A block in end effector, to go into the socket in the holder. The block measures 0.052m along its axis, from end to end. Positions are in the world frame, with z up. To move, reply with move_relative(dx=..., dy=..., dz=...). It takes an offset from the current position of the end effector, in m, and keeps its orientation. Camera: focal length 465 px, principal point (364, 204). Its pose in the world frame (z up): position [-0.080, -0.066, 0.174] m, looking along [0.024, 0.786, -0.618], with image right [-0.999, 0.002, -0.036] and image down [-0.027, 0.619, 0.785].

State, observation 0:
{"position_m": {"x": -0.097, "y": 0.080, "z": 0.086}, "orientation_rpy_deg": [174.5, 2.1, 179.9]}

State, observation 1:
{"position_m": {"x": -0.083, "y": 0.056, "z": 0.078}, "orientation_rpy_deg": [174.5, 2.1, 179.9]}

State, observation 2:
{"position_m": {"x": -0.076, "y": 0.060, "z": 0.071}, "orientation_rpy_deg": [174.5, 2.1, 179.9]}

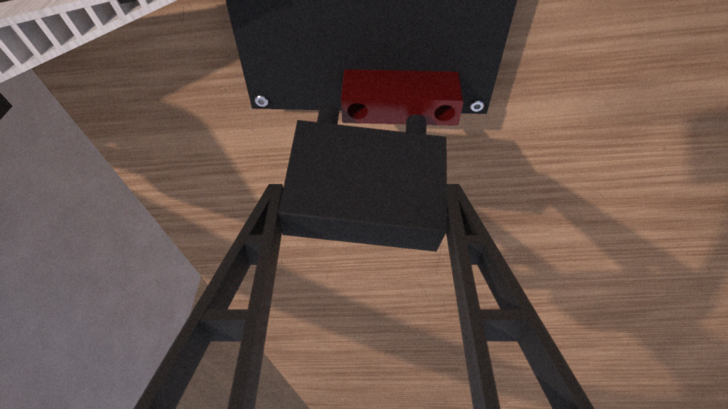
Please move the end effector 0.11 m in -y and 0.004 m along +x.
move_relative(dx=0.004, dy=-0.110, dz=0.000)
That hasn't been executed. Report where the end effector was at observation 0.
{"x": -0.097, "y": 0.080, "z": 0.086}
